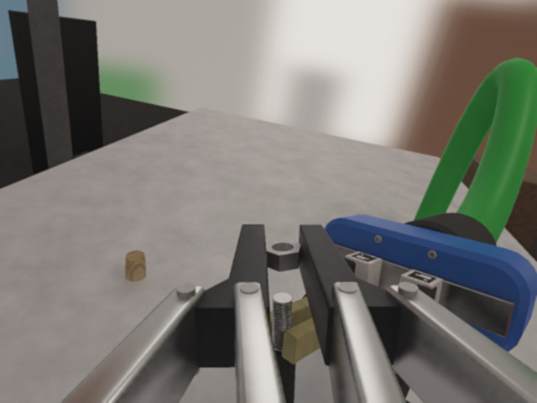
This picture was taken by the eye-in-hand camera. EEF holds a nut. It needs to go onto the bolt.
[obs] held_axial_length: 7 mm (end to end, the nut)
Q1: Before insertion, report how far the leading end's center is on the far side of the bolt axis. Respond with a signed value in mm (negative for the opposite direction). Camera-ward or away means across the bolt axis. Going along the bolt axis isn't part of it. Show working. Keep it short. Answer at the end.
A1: Leading end at (282, 263), bolt at (282, 297)
Gap along the axis ≈ 13.7 mm
Pushed straight on, it lands at (281, 295)
Its miss has a component of 2.1 px away from the camera
Scale that way ≈ 1.38 px/mm
Offset = 2.1 / 1.38 = 1.5 mm
=> 1.5
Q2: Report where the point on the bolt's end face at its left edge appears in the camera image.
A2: (272, 297)
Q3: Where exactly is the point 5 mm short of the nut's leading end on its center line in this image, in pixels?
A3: (282, 251)
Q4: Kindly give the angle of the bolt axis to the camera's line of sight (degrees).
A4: 59°
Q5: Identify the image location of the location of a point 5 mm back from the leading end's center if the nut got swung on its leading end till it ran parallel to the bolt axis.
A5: (283, 251)
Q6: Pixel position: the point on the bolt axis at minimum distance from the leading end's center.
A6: (283, 265)
